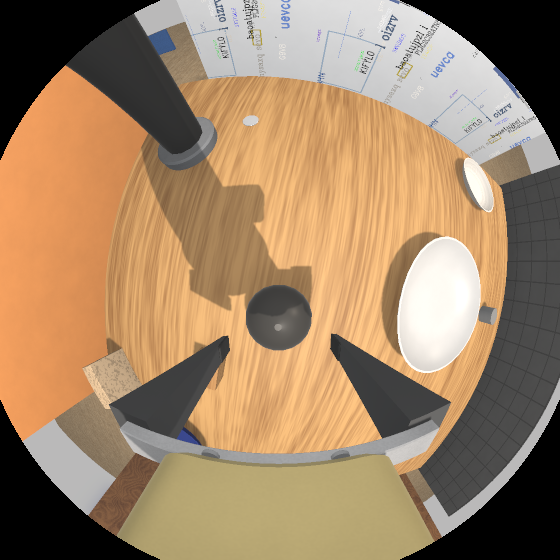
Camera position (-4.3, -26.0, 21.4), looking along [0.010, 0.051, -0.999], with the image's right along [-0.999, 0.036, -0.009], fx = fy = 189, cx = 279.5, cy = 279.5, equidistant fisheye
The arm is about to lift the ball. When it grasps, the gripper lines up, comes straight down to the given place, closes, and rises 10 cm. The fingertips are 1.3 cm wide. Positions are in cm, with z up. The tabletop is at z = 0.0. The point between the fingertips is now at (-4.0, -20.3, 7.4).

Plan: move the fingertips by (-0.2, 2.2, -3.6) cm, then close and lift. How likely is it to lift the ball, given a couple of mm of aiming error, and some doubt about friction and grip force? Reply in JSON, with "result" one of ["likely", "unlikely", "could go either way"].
{"result": "unlikely"}

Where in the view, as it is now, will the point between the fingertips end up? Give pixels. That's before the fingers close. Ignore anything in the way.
(282, 350)

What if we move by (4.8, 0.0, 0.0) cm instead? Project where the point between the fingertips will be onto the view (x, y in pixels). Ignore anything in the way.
(221, 343)

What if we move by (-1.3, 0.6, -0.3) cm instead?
(295, 348)

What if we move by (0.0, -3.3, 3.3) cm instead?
(277, 312)

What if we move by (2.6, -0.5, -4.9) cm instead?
(255, 321)

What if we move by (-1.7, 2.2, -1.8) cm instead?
(299, 356)

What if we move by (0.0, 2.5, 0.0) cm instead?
(280, 370)

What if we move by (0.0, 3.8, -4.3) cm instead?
(281, 361)
